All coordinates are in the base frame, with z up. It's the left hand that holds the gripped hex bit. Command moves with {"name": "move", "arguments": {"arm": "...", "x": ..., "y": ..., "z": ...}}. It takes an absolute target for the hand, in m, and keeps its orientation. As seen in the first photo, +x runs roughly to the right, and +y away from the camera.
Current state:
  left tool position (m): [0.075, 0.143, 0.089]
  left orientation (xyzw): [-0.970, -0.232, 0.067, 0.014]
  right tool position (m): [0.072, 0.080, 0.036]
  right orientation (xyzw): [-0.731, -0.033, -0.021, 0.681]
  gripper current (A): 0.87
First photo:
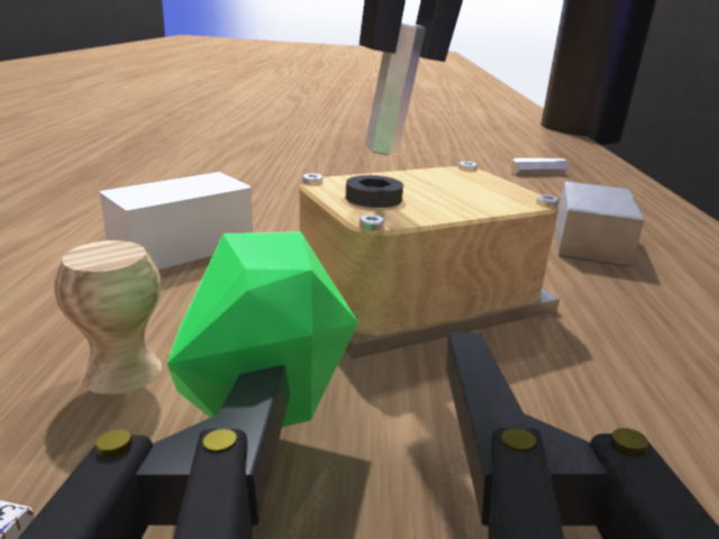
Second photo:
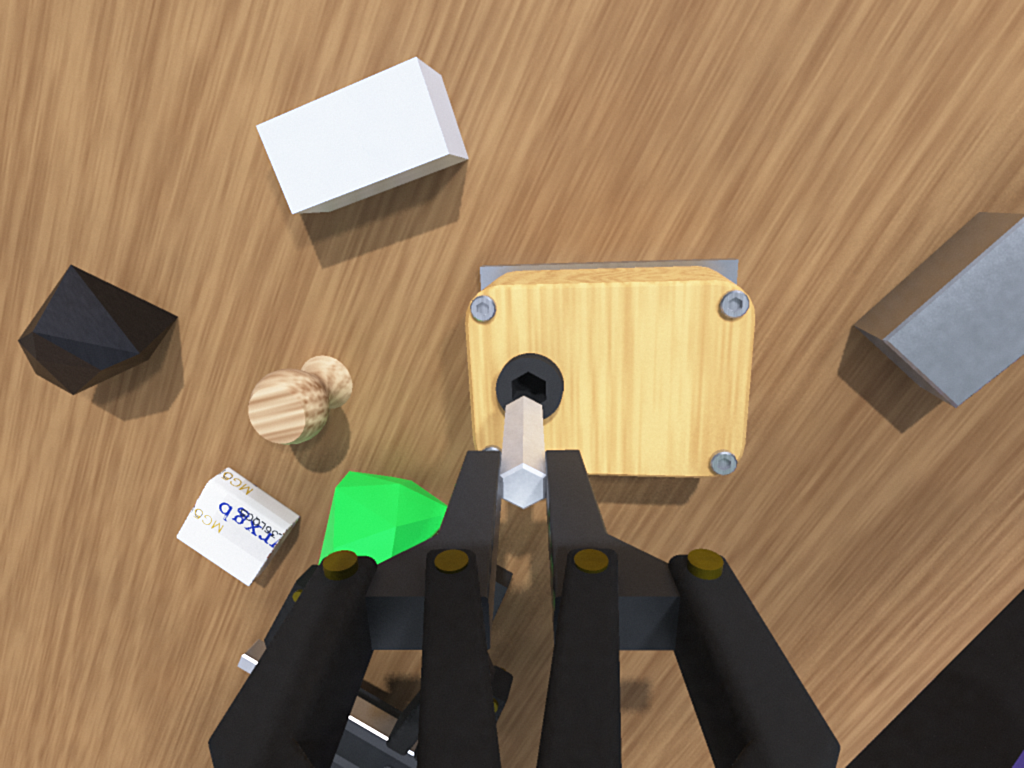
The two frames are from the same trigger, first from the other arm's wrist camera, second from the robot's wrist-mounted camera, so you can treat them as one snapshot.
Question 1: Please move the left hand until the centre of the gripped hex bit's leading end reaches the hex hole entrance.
{"name": "move", "arguments": {"arm": "left", "x": 0.074, "y": 0.145, "z": 0.079}}
